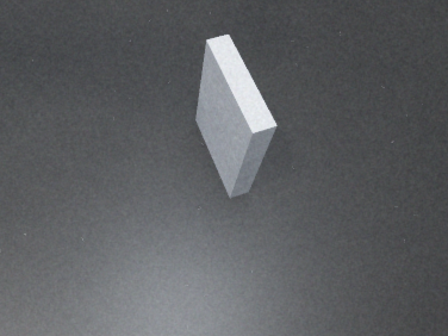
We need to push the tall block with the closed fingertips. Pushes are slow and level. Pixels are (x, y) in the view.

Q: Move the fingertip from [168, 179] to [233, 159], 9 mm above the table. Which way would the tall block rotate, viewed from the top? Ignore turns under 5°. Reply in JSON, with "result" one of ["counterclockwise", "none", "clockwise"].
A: {"result": "counterclockwise"}

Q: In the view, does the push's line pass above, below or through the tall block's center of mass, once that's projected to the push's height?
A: Below it

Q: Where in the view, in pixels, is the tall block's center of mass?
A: [229, 122]
